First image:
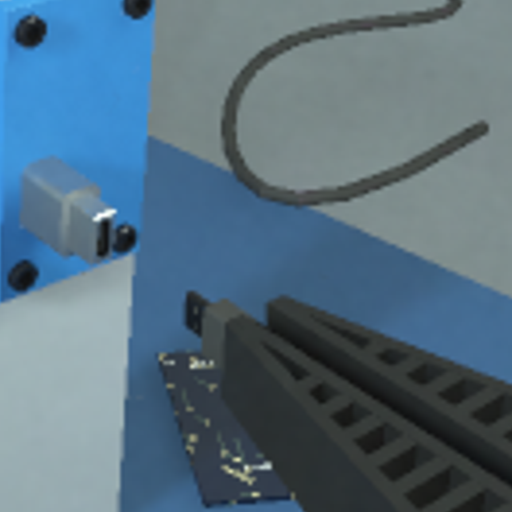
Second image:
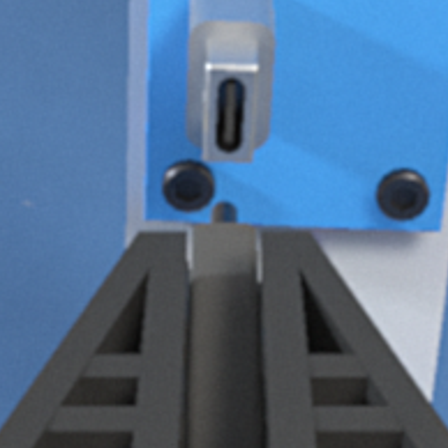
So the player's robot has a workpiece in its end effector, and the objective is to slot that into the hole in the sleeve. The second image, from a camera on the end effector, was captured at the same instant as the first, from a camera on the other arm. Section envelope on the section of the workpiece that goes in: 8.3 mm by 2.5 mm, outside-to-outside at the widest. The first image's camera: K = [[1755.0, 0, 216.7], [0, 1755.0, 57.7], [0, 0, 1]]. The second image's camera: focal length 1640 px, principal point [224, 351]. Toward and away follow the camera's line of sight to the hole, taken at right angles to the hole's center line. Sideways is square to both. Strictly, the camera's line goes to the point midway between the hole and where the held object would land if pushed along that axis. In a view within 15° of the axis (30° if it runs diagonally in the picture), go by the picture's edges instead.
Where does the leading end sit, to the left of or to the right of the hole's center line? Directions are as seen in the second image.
left
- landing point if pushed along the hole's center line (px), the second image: [224, 122]
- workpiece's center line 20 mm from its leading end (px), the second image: [224, 351]
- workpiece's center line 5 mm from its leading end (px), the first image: [206, 320]
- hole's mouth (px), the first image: [104, 238]
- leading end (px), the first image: [189, 308]
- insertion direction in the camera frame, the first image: [-0.65, -0.37, 0.66]
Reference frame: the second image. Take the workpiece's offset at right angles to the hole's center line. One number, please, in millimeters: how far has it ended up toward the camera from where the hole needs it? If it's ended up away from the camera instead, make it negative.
-1 mm
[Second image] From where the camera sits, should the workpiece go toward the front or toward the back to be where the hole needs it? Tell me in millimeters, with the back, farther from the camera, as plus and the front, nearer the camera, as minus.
-1 mm
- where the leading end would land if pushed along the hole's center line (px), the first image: [101, 243]
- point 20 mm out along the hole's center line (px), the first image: [167, 285]
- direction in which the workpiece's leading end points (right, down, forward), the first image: [-0.65, -0.37, 0.66]
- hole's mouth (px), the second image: [230, 115]
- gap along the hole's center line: 27 mm
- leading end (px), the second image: [224, 239]
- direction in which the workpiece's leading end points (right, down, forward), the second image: [0.00, -0.52, 0.85]
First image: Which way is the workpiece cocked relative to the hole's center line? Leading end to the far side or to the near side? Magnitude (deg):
0.0°
